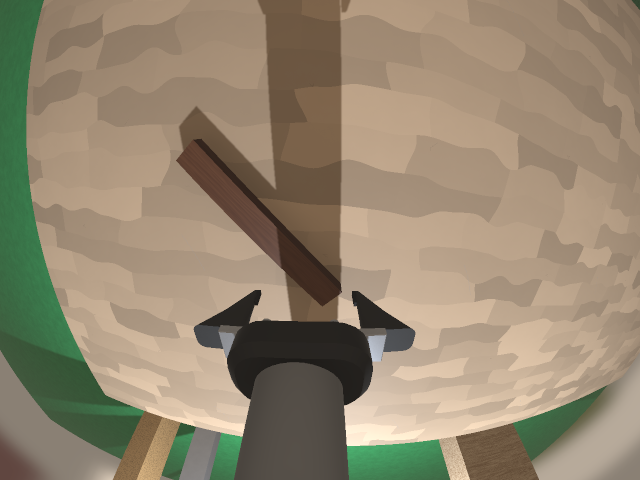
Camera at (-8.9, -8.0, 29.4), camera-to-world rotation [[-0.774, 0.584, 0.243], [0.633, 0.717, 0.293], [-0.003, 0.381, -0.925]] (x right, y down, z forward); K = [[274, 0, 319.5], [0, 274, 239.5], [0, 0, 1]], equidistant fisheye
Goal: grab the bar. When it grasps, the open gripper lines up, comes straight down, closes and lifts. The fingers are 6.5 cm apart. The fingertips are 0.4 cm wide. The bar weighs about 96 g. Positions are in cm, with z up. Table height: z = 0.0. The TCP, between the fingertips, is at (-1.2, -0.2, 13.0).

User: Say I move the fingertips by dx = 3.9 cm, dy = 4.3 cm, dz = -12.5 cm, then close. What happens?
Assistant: It swings in the fingers, since they grip too far from its center of mass.

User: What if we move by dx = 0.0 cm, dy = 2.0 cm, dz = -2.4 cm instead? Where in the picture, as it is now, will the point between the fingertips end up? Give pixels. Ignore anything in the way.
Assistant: (323, 292)

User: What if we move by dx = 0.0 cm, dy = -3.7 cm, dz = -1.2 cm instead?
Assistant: (273, 249)

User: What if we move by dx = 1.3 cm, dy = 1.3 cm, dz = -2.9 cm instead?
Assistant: (306, 291)

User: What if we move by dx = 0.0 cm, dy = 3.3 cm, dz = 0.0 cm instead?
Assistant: (334, 321)

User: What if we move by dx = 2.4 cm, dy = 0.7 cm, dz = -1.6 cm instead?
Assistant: (290, 303)

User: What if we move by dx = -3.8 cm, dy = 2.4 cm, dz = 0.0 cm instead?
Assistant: (368, 286)

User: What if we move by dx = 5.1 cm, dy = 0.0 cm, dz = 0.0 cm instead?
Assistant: (257, 325)

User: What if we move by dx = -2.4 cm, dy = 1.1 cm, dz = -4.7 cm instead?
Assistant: (338, 255)
